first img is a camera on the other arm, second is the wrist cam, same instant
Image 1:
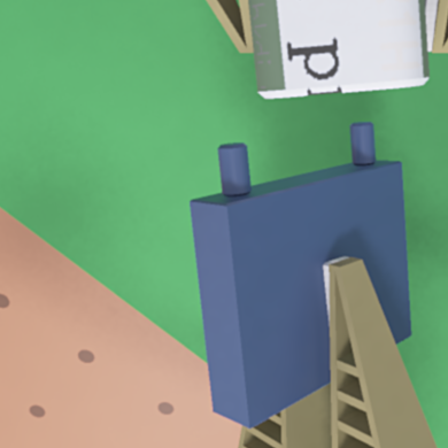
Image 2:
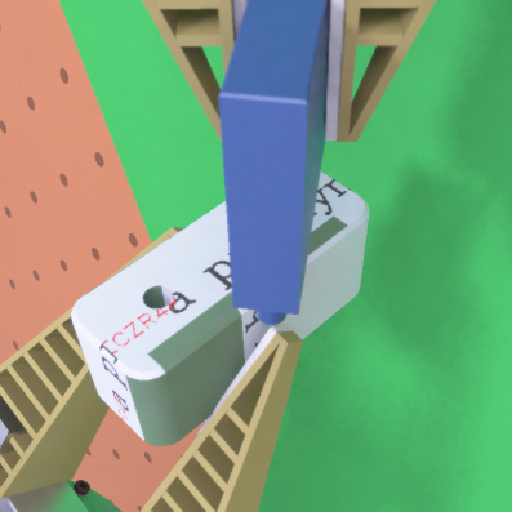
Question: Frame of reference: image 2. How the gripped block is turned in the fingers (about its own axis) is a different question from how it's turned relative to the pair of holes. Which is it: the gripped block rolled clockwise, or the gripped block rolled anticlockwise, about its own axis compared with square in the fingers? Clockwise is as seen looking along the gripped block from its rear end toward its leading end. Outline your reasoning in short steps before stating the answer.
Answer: Across its leading end, its midline runs from [271, 239] to [298, 242]
Square in the fingers, that would run from [271, 240] to [298, 240]
So it's rolled about 7° clockwise
Answer: Clockwise

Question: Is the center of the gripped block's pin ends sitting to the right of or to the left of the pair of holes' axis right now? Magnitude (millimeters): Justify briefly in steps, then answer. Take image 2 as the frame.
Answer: Leading end at [285, 240], pair of holes at [226, 248]
Gap along the axis ≈ 9.1 mm
Pushed straight in, it lands at [285, 269]
Its miss has a component of 57.8 px to the right
Scale that way ≈ 4.56 px/mm
Offset = 57.8 / 4.56 = 12.7 mm
Answer: Right, 12.7 mm

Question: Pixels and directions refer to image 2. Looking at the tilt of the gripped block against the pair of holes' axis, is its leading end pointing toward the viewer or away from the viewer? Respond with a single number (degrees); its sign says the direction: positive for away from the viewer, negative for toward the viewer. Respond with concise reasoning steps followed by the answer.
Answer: If it were straight, the gripped block would be seen about 44° from end-on
It's seen about 43° from end-on
Its rear end leans 44 - 43 = 1° toward the viewer, so its leading end points away from the viewer
Answer: 1

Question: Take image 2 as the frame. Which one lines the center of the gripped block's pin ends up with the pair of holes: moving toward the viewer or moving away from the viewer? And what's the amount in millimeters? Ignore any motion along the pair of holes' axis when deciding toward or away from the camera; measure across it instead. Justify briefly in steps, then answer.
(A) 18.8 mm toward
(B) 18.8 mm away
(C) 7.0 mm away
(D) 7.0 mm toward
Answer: Image 2: leading end at [285, 240], pair of holes at [226, 248]
Image 1: leading end at [303, 132], pair of holes at [361, 84]
Let g be the gap along the axis, d the offset away from image 2's camera, and s the offset to the right in image 2
s ≈ 12.7 mm
In image 2 it looks 0.7 mm out along the axis: 0.69 g + 0.73 d - 0.04 s = 0.7
In image 1 it looks 9.0 mm out along the axis: 1.0 g - 0.02 d - 0.02 s = 9.0
Solving: g = 9.1 mm, d = -7.0 mm
Answer: C

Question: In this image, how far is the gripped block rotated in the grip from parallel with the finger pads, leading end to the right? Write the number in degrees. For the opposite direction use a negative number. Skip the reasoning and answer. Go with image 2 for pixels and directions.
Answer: -1

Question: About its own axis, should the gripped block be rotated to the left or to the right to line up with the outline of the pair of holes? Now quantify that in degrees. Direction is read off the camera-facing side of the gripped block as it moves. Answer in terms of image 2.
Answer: Left, 37°
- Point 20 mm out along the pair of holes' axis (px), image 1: [369, 180]
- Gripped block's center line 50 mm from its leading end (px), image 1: [320, 350]
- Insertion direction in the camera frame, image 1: [-0.09, -0.98, -0.17]
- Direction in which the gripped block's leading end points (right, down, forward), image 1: [-0.07, -0.98, -0.17]
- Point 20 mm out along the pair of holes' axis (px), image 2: [220, 180]
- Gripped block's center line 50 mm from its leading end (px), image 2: [288, 19]
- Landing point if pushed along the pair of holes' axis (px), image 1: [299, 89]
